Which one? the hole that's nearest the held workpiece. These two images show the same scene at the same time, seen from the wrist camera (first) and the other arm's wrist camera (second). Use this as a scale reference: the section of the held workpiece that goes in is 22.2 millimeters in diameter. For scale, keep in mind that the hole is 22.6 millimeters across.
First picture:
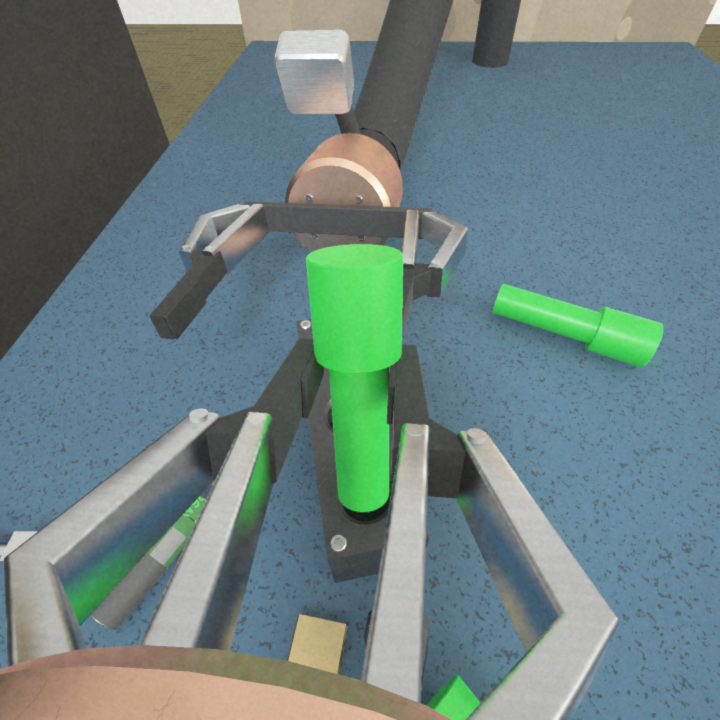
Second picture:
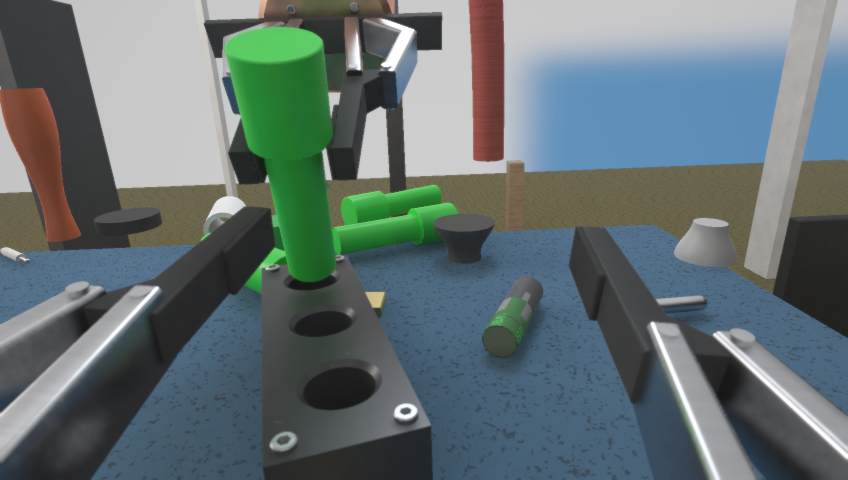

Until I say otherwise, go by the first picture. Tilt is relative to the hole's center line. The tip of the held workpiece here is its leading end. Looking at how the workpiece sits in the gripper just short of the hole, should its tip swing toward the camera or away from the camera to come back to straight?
Its tip should swing 24° away from the camera.

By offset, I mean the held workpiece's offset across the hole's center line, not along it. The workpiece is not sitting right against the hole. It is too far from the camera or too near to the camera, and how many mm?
Too near to the camera, by 1 mm.

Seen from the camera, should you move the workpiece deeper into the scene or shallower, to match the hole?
Deeper

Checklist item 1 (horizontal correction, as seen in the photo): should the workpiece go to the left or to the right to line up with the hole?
Right
